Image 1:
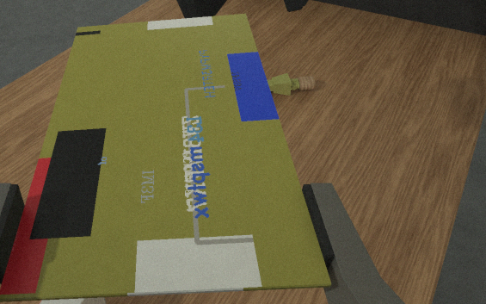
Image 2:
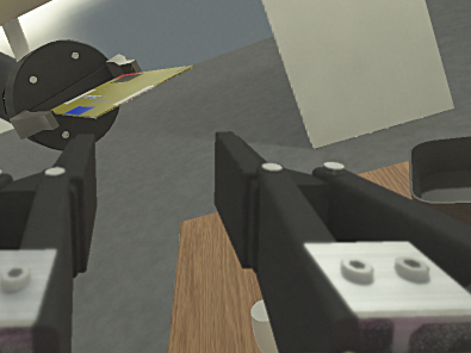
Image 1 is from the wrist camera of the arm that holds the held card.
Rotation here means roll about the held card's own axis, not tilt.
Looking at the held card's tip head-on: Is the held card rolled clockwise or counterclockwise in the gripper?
Clockwise
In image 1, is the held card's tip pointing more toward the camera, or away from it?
Away
